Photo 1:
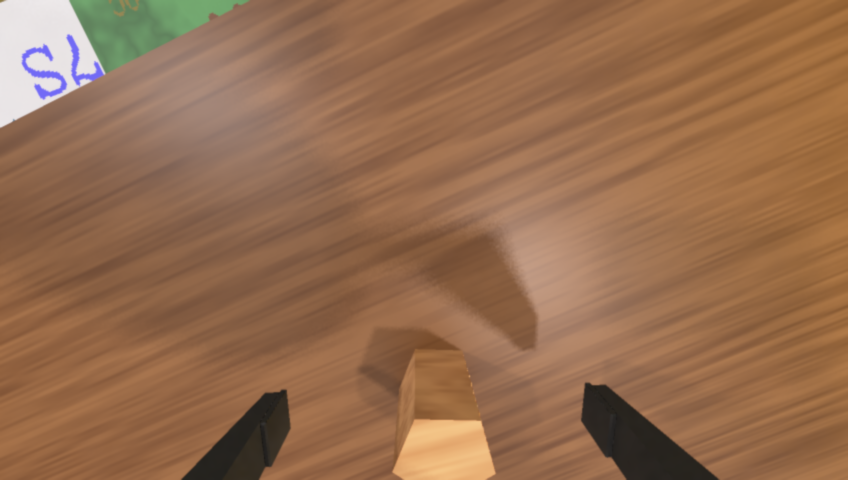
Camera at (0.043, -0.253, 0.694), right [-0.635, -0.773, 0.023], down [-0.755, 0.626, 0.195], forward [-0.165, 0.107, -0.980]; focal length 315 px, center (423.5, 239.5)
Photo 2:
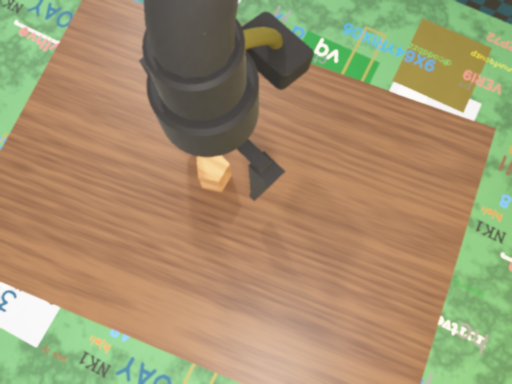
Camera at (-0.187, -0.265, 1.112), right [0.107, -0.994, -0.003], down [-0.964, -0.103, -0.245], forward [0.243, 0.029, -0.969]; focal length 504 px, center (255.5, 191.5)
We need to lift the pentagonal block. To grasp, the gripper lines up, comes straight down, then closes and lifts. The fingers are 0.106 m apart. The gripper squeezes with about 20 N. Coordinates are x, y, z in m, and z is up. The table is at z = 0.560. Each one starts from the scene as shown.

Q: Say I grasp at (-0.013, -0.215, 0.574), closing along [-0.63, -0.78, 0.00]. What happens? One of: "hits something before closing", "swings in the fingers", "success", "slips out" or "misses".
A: misses

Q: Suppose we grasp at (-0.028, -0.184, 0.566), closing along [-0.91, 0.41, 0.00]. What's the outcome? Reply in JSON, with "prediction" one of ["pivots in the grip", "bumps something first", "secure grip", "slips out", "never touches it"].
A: {"prediction": "slips out"}

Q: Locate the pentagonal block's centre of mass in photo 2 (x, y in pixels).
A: (213, 171)

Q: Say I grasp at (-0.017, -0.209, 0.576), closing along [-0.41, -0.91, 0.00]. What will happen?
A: It slips out as the fingers close.

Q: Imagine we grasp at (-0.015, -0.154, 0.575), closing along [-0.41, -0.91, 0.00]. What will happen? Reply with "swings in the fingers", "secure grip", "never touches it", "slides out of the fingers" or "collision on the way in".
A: collision on the way in

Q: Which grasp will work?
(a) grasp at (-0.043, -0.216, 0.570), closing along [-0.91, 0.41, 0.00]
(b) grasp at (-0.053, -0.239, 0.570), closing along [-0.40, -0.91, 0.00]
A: (a)

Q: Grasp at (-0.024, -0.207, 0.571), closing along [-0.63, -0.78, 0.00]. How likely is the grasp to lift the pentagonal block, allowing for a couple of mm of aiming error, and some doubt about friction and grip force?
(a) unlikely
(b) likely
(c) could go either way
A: b

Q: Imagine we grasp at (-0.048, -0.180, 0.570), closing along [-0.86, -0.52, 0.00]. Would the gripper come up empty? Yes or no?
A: Yes

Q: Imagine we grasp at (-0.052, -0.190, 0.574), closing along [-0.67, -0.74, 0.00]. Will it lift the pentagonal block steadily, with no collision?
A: No.
